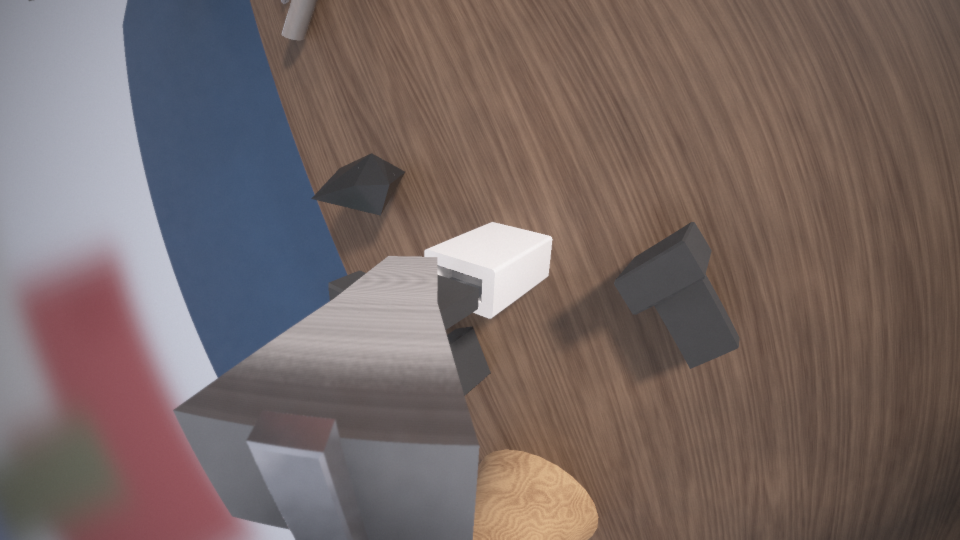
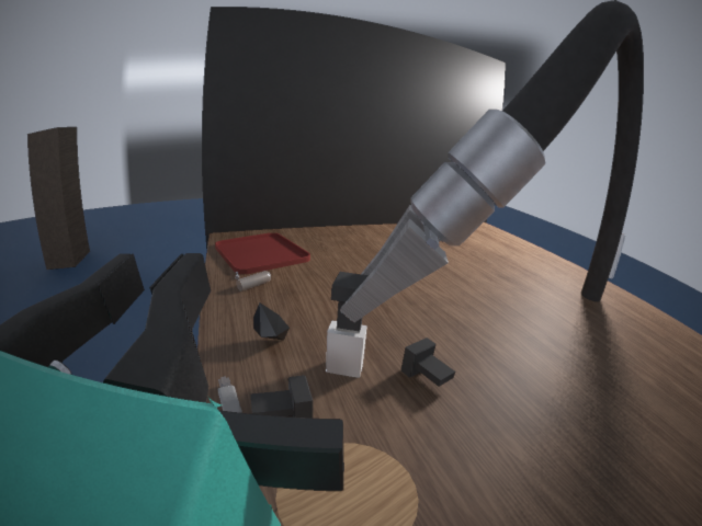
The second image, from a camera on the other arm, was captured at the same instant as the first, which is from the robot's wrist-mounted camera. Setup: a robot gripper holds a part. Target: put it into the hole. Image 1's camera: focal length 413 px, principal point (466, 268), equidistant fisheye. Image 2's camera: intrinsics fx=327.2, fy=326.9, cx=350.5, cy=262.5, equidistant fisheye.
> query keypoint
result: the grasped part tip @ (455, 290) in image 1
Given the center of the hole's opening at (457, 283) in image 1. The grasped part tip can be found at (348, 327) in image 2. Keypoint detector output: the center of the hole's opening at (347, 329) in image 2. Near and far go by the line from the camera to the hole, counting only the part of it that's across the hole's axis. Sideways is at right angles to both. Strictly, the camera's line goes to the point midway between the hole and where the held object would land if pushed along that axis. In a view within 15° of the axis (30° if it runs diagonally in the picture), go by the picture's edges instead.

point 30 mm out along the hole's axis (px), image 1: (408, 309)
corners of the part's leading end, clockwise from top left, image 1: (433, 273), (479, 288), (478, 309), (433, 292)
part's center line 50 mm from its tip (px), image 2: (353, 282)
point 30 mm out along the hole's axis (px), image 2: (349, 303)
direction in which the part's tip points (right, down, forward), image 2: [-0.08, 0.93, 0.36]
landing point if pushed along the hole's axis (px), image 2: (348, 330)
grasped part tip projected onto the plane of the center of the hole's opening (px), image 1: (460, 287)
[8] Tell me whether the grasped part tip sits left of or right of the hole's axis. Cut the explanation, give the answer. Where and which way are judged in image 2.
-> right
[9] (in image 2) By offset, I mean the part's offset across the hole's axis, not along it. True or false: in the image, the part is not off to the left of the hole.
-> True
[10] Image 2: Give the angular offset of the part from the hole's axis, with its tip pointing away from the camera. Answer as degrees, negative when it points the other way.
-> -1.2
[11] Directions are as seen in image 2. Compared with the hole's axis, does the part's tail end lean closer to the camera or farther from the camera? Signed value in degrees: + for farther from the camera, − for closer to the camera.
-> +1.2
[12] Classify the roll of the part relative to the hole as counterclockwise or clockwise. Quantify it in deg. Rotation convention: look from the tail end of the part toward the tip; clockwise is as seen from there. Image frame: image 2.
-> 0.0 degrees
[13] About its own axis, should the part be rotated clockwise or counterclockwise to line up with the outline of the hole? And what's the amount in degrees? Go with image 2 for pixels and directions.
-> 0.0 degrees
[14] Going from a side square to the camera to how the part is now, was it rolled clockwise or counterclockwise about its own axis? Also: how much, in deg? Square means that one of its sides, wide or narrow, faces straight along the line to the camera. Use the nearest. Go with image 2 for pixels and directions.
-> clockwise, 7.7 degrees
